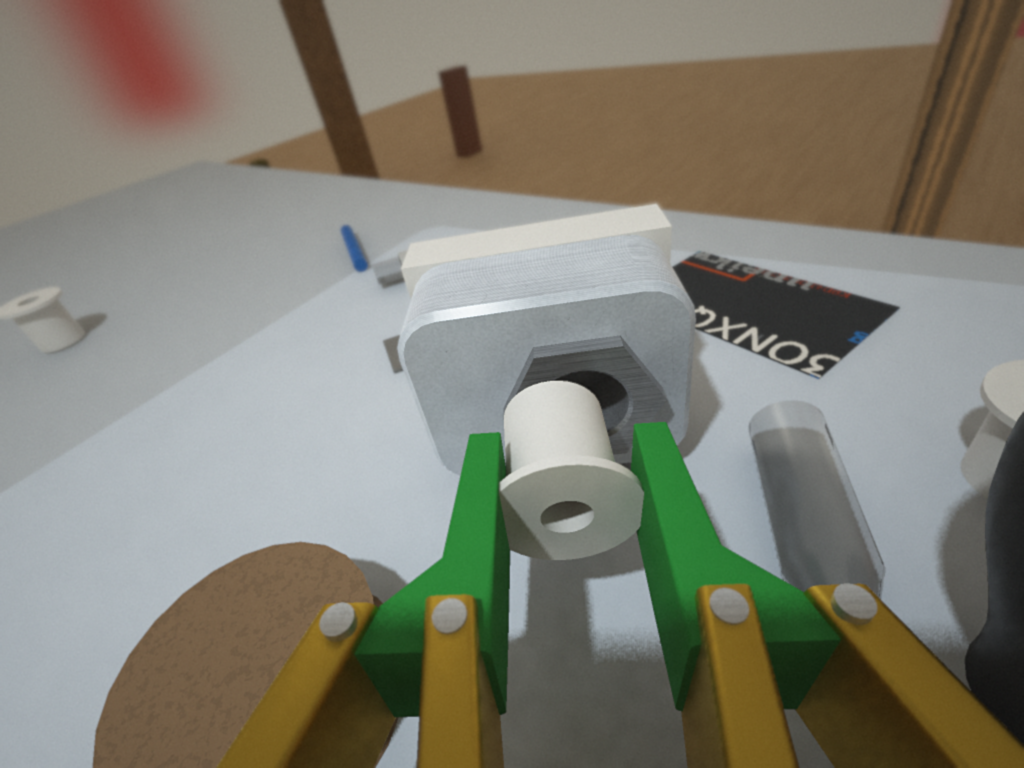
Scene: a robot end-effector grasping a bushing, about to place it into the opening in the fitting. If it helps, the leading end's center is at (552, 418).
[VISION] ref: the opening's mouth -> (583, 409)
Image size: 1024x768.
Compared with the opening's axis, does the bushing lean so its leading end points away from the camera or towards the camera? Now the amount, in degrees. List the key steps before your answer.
Leading end at (552, 418)
20 mm back along its center line: (563, 490)
If it were straight, that would be at (559, 488)
The difference has a component of 2.5 px away from the camera
At about 3.36 px/mm, that's 2.5 / 3.36 = 0.7 mm
Its back end leans asin(0.7 / 20) = 2° that way, so its leading end points towards the camera
So: 2 degrees towards
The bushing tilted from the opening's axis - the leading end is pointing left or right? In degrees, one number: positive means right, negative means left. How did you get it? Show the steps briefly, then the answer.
Leading end at (552, 418)
20 mm back along its center line: (563, 490)
If it were straight, that would be at (559, 488)
The difference has a component of 3.6 px right
At about 5.19 px/mm, that's 3.6 / 5.19 = 0.7 mm
Its back end leans asin(0.7 / 20) = 2° that way, so its leading end points left
So: -2
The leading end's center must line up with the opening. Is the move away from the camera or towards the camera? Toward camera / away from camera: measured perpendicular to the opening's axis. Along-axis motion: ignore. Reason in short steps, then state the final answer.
Leading end at (552, 418), opening at (583, 409)
Gap along the axis ≈ 8.6 mm
Pushed straight in, it lands at (550, 393)
Its miss has a component of 19.8 px towards the camera
Scale that way ≈ 3.14 px/mm
Offset = 19.8 / 3.14 = 6.3 mm
So: Away
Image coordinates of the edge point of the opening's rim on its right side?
(629, 403)
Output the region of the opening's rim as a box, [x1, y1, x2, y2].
[538, 373, 629, 441]
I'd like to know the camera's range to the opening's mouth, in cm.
12.3 cm
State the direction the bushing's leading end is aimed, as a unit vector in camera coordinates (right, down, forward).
[-0.04, -0.65, 0.76]
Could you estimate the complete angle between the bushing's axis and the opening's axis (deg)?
3
